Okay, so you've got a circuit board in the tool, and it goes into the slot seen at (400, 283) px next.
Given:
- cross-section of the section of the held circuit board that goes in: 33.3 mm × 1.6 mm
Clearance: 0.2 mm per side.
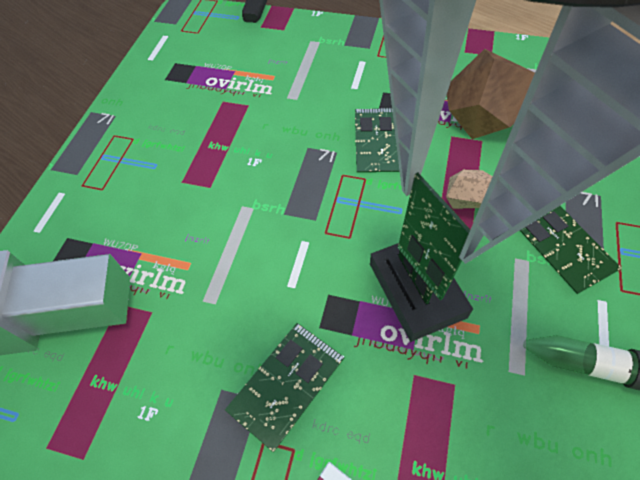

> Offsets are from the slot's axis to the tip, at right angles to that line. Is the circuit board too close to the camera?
Yes.

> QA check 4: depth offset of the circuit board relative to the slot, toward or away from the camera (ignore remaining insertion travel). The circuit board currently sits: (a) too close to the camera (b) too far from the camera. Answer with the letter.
a

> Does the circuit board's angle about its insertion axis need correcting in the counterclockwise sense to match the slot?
No.

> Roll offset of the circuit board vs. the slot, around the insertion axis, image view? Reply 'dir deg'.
ccw 10

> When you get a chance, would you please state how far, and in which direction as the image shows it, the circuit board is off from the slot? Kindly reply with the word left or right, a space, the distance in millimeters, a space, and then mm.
right 8 mm

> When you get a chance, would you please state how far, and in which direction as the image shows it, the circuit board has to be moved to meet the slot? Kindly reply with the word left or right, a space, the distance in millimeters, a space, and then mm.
left 8 mm

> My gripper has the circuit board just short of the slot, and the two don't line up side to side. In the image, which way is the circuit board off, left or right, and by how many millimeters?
Right, 8 mm
